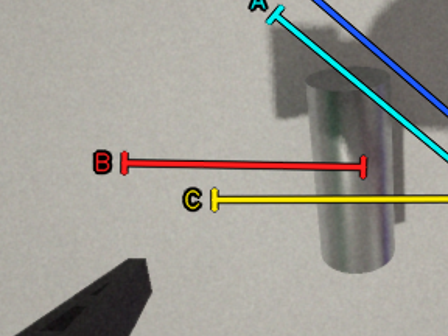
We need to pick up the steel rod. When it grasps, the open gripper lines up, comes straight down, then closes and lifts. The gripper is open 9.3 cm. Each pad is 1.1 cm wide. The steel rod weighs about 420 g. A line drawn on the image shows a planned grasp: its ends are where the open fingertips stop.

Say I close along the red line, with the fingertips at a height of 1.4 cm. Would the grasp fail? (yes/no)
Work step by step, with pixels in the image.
Open fingertips: (124, 163) and (363, 167)
Way in: a finger hits the steel rod at (362, 199).
Answer: yes
